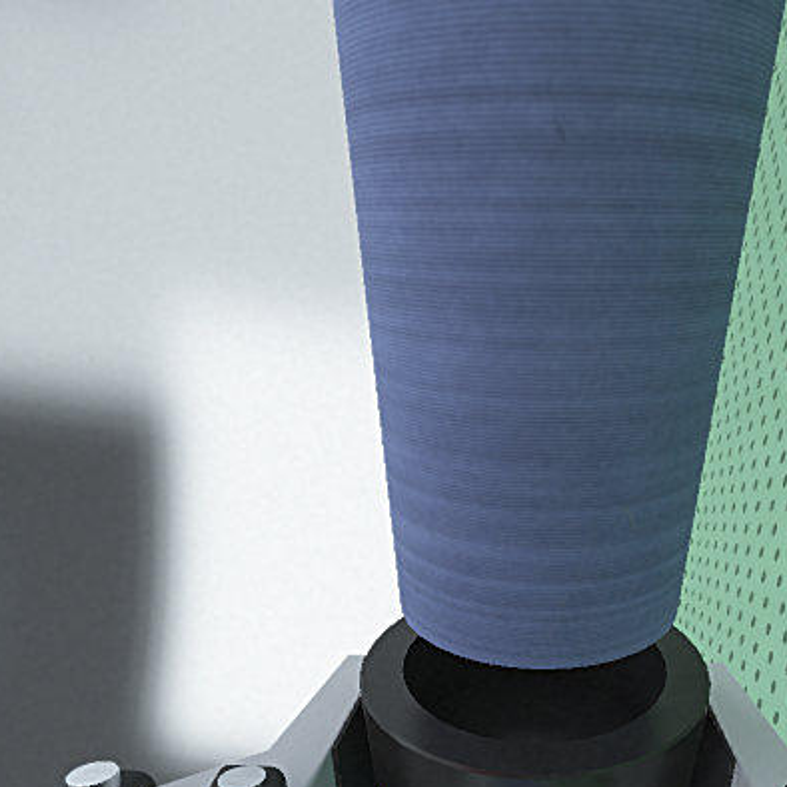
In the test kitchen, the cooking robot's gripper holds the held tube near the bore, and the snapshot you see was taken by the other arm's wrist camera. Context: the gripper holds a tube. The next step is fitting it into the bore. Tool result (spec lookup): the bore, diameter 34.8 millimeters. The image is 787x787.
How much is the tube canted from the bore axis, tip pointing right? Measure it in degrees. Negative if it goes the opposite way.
0
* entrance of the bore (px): (534, 660)
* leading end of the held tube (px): (538, 593)
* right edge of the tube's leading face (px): (676, 596)
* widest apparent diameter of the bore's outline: 264 px
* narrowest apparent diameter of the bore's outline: 143 px
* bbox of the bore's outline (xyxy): [402, 599, 666, 743]
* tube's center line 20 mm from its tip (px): (543, 420)
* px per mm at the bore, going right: 7.5
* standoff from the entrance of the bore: 9.8 mm
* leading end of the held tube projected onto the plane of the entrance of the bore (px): (536, 660)
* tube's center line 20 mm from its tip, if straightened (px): (543, 420)
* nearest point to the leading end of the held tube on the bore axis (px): (536, 593)
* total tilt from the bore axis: 0°
